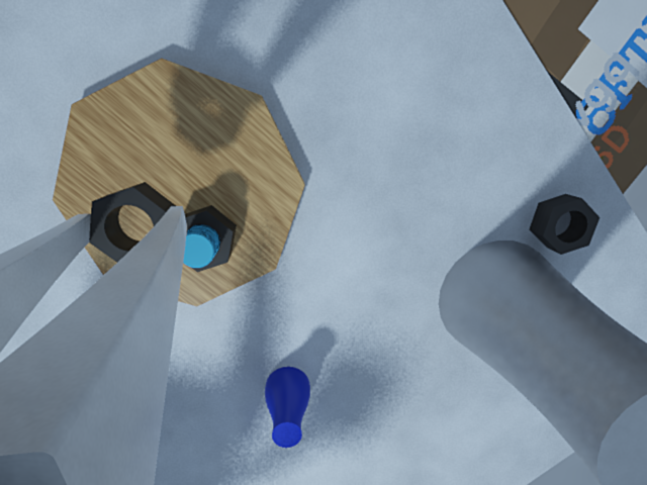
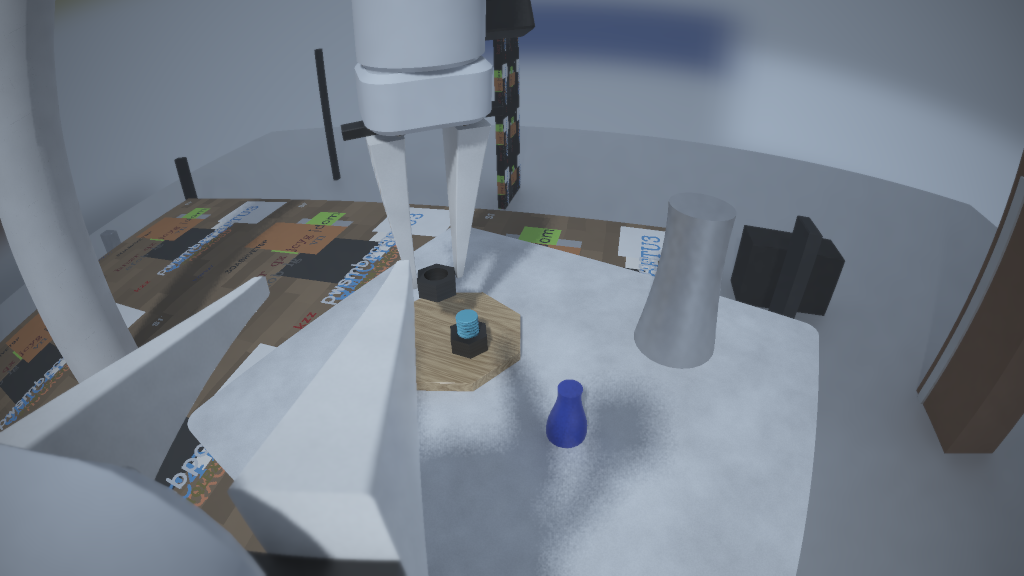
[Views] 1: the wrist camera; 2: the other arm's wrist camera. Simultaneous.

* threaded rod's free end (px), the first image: (195, 251)
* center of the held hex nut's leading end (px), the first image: (141, 220)
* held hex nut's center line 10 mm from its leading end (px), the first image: (132, 226)
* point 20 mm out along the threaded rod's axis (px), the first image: (183, 266)
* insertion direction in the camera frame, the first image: [-0.07, -0.27, 0.96]
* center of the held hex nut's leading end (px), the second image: (437, 290)
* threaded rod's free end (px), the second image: (466, 315)
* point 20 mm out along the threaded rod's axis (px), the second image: (464, 291)
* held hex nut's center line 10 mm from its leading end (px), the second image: (436, 278)
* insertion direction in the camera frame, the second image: [0.01, 0.82, 0.58]
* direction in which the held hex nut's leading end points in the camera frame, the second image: [-0.01, 0.82, 0.57]
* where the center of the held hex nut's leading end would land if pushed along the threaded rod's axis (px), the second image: (439, 306)
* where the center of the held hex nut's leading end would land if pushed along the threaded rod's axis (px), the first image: (153, 212)
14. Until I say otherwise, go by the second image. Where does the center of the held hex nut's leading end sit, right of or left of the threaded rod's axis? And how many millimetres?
left, 18.0 mm
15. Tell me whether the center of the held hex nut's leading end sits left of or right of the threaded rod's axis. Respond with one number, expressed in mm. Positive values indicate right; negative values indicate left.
-18.0
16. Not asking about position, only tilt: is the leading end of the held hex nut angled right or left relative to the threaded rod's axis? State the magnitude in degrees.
left, 1.0 degrees
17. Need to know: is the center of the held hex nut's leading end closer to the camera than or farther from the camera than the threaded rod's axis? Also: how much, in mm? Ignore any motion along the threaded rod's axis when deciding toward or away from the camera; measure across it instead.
farther, 14.2 mm
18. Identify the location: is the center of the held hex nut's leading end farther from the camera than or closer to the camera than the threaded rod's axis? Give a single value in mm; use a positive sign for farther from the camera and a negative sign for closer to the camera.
14.2
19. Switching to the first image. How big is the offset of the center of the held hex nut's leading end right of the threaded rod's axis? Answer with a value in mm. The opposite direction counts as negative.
-15.6
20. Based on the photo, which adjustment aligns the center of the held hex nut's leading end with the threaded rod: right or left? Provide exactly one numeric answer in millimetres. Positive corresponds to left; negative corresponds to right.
-15.6
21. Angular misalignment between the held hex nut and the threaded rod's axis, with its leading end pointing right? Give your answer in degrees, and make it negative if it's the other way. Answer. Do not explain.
-1.0
